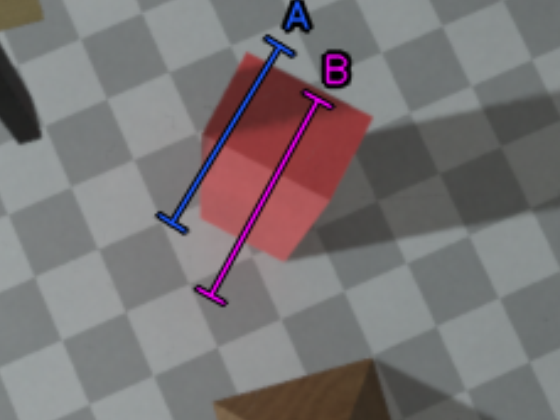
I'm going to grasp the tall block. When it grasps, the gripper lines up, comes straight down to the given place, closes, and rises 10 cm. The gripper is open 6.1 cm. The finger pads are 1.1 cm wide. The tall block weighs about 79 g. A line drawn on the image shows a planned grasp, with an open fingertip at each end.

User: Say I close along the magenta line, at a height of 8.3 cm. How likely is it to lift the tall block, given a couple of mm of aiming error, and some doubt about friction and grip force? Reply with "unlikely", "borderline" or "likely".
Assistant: likely
